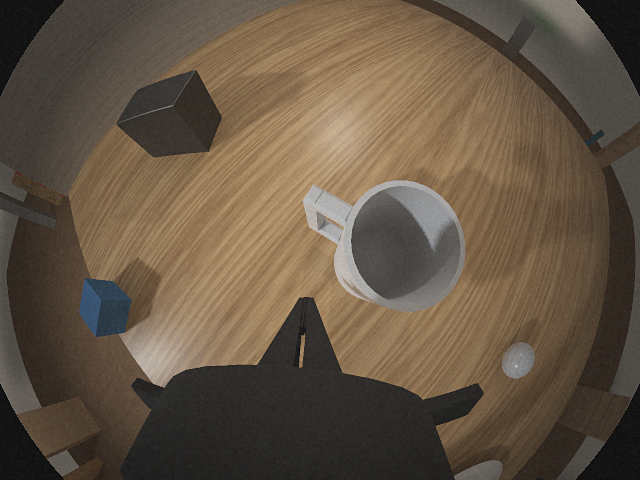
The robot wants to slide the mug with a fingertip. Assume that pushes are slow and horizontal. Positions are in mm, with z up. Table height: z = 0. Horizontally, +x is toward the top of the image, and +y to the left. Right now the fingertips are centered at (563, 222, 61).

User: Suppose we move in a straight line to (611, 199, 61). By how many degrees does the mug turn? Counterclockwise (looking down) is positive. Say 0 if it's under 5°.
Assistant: -21

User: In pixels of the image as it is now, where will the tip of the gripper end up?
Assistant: (344, 223)

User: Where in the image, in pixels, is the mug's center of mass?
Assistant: (376, 251)

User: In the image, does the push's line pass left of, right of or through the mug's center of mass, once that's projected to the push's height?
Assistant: Left of it
